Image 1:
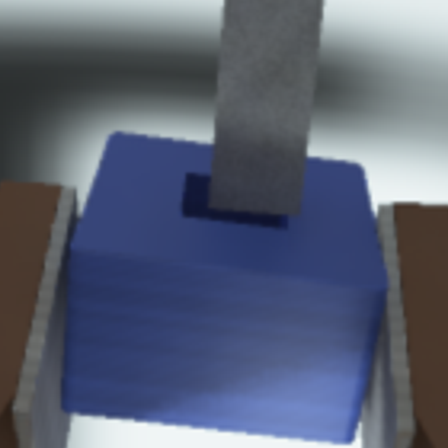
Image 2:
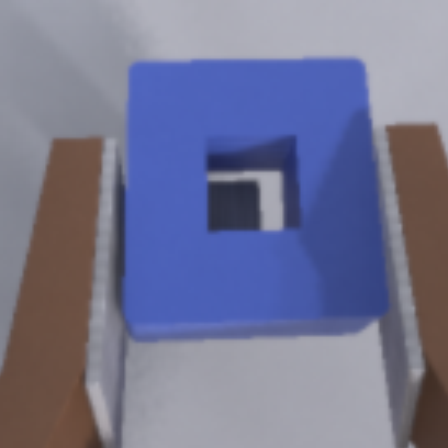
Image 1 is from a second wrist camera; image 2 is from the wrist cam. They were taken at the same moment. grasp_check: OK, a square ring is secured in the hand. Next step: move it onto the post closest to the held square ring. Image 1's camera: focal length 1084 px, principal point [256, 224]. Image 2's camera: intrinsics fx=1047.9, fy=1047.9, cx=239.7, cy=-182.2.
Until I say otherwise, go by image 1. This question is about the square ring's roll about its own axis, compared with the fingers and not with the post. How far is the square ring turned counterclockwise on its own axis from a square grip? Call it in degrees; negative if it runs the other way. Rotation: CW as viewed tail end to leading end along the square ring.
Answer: 0

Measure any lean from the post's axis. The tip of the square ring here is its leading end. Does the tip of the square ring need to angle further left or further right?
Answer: Further left

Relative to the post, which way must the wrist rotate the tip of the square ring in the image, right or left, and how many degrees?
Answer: Left, 3 degrees

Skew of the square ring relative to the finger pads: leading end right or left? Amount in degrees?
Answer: right, 5°

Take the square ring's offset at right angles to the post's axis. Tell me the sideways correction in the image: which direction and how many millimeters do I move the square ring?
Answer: Right, 1.7 mm

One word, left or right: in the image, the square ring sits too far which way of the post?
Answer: left

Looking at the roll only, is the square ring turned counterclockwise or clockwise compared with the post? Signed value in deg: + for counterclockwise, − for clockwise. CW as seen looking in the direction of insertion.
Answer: -1

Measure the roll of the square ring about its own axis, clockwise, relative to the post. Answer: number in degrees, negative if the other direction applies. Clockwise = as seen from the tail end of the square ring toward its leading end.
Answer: 1
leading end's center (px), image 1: [235, 199]
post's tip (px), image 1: [255, 193]
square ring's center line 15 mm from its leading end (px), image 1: [215, 340]
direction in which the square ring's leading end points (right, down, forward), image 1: [0.14, -0.89, -0.44]
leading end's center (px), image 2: [242, 214]
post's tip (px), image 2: [227, 216]
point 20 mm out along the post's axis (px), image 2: [228, 173]
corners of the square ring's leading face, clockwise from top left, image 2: [131, 104], [343, 101], [364, 334], [127, 343]
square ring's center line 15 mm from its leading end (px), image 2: [252, 183]
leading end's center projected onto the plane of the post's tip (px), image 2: [242, 215]
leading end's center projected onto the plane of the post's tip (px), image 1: [235, 191]
